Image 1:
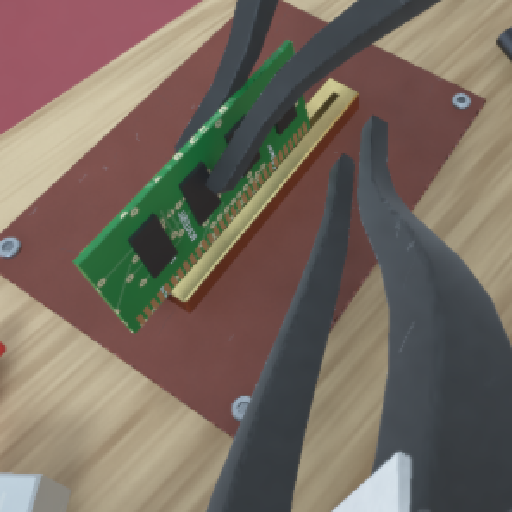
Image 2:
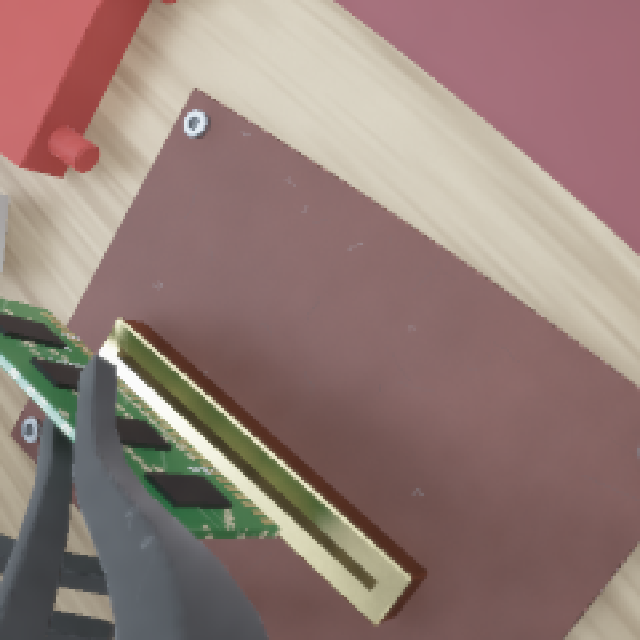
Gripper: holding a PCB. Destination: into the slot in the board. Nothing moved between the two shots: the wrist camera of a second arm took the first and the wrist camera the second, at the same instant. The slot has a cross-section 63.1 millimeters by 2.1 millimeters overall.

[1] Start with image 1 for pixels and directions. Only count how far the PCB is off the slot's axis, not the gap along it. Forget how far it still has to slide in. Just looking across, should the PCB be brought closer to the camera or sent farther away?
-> farther away
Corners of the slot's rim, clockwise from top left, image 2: x=122, y=348, x=375, y=578, x=367, y=589, x=117, y=358
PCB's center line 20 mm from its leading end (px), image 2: x=77, y=400
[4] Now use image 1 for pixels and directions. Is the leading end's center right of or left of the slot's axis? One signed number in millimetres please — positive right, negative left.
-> -10.4
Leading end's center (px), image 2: x=152, y=413
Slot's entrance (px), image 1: x=265, y=176
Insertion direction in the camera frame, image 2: [0.64, 0.04, 0.77]
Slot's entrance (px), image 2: x=236, y=459
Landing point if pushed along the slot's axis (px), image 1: x=231, y=228
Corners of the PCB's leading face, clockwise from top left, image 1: x=302, y=128, x=308, y=130, x=139, y=330, x=133, y=326
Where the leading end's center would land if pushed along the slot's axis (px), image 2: x=168, y=413
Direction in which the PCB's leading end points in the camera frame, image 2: [0.59, 0.13, 0.80]
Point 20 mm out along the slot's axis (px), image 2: x=160, y=463
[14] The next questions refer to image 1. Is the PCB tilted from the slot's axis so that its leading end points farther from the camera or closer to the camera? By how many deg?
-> 4° closer
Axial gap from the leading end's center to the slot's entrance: 4.4 mm
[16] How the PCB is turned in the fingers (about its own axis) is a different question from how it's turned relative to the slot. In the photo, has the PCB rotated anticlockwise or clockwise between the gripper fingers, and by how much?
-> It has rotated 10° anticlockwise between the fingers.
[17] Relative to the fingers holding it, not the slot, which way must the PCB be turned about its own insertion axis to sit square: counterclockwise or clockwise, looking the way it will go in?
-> Clockwise
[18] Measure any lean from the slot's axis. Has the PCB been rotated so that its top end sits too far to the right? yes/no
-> no
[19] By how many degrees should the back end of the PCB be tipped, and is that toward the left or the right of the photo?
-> 4°, toward the right.
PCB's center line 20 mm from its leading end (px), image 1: x=207, y=168
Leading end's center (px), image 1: x=229, y=219
